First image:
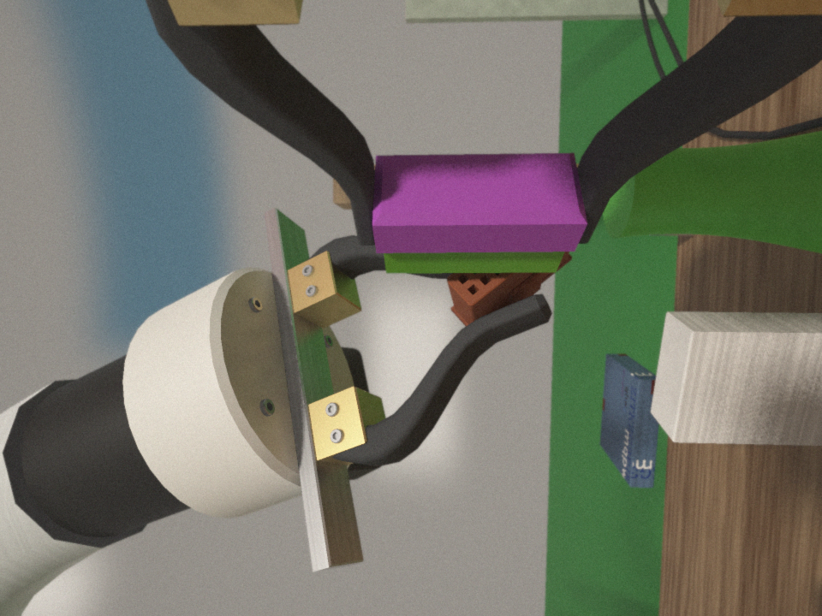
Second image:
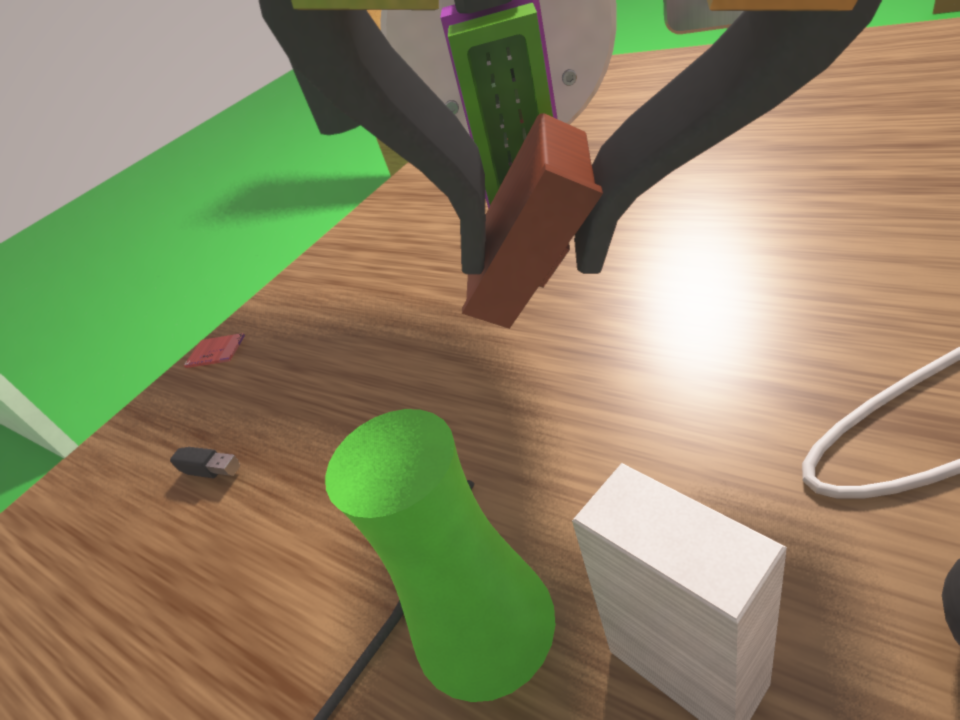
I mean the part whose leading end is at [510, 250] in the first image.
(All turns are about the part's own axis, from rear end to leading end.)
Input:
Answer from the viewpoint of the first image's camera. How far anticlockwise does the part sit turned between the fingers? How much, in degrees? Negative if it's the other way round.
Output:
23
